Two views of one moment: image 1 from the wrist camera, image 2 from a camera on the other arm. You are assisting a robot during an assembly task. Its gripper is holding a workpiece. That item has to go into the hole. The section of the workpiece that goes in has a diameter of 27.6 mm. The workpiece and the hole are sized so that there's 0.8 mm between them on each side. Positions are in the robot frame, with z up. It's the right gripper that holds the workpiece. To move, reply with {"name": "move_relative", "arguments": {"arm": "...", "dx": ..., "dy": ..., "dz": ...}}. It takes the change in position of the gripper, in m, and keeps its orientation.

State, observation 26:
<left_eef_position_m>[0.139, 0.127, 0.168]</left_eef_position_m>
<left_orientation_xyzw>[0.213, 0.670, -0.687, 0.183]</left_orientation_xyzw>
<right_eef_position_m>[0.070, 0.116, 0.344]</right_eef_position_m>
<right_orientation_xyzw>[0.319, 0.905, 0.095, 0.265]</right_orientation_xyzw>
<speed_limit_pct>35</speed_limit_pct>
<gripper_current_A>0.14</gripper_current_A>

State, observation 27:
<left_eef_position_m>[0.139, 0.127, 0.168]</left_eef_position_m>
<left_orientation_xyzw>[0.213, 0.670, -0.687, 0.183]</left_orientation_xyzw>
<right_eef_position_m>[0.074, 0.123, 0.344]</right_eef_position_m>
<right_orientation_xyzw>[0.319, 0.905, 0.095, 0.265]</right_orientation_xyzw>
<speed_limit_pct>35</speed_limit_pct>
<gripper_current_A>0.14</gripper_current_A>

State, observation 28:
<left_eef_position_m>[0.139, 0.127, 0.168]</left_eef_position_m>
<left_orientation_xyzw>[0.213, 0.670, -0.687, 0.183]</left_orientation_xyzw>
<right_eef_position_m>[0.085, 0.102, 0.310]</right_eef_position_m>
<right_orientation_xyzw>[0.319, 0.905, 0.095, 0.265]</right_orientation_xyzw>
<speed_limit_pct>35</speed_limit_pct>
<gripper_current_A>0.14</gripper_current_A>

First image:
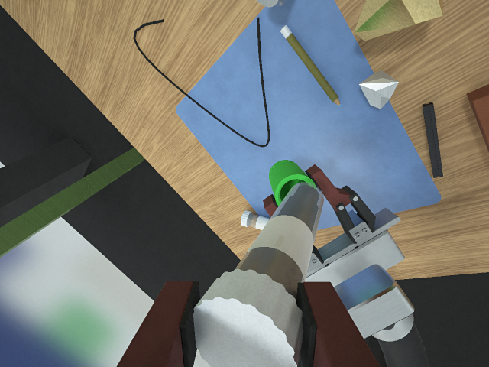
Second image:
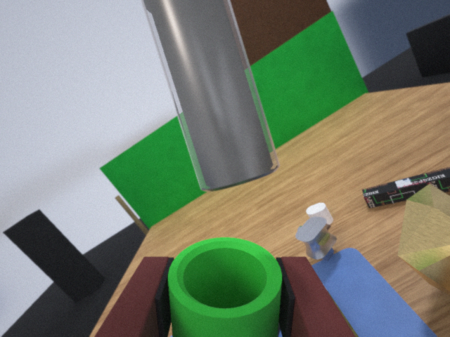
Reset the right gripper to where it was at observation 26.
{"name": "move_relative", "arguments": {"arm": "right", "dx": -0.015, "dy": 0.014, "dz": 0.034}}
